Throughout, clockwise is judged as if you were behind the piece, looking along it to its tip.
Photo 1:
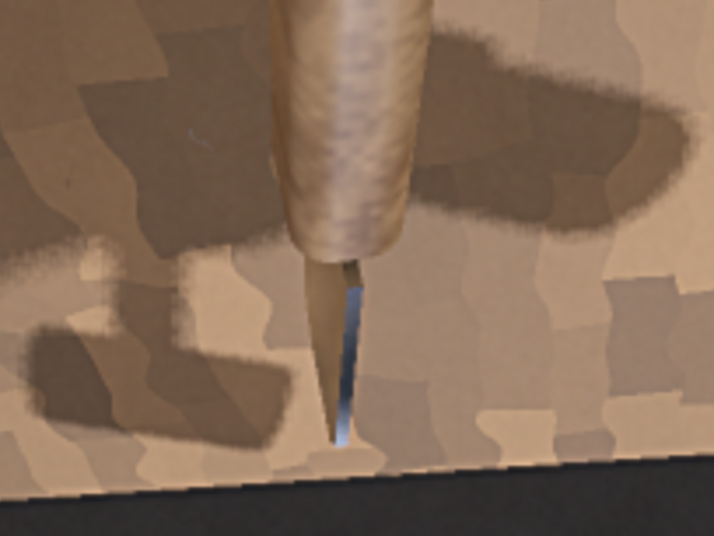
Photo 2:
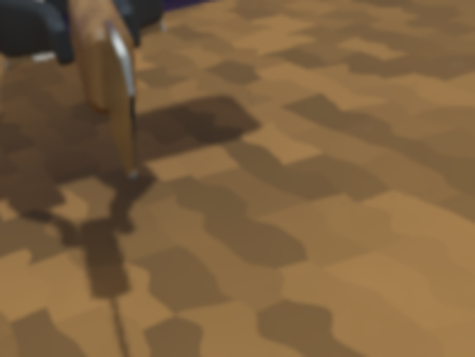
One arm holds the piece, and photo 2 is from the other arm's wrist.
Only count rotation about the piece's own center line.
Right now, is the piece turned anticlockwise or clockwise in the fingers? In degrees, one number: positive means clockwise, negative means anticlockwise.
-10
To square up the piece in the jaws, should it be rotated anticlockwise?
No
